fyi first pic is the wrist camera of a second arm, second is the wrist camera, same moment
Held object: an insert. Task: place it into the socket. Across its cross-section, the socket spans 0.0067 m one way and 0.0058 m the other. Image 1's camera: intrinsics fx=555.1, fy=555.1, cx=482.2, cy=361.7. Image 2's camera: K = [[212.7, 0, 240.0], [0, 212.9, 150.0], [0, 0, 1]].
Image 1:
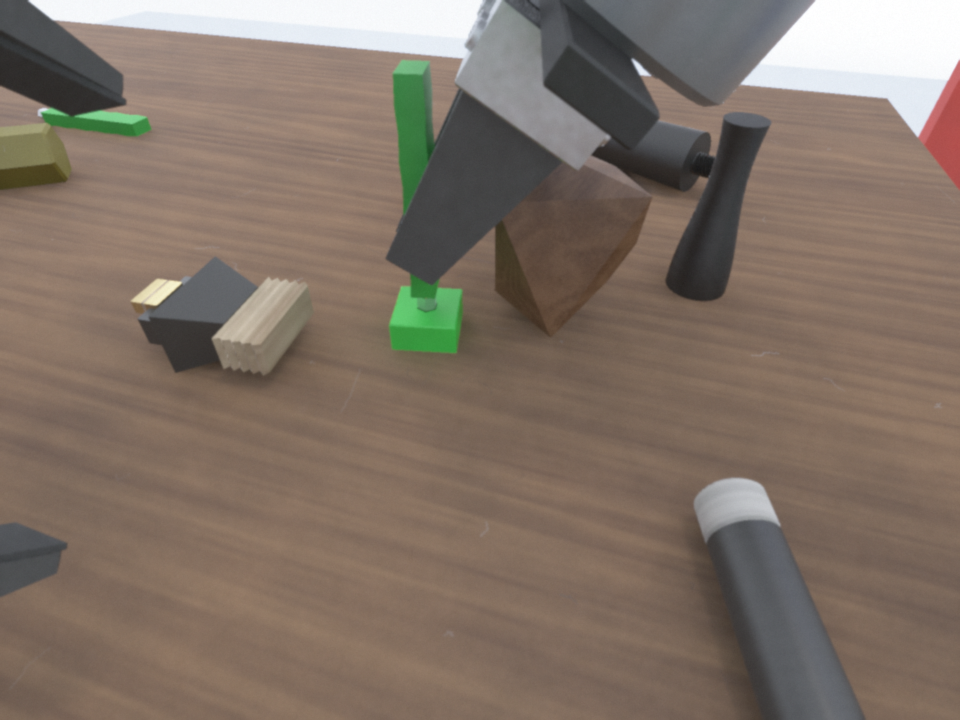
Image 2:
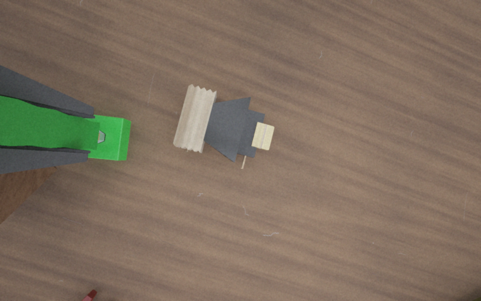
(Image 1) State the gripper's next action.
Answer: It's lined up and straight, so guide it straight in.
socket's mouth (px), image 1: (427, 305)
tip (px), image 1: (427, 305)
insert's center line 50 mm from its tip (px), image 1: (416, 139)
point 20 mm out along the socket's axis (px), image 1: (423, 248)
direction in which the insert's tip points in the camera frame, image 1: [-0.01, 0.75, 0.66]
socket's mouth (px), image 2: (98, 136)
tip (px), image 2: (98, 136)
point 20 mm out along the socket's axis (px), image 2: (70, 132)
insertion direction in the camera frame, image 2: [-0.11, 0.03, 0.99]
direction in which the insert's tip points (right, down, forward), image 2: [-0.11, 0.03, 0.99]
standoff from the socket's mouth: 0.1 mm
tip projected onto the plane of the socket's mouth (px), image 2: (98, 136)
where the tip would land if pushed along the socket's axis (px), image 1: (427, 305)
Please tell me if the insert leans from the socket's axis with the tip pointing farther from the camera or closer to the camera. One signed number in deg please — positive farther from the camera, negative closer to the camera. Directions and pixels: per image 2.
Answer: 0.0
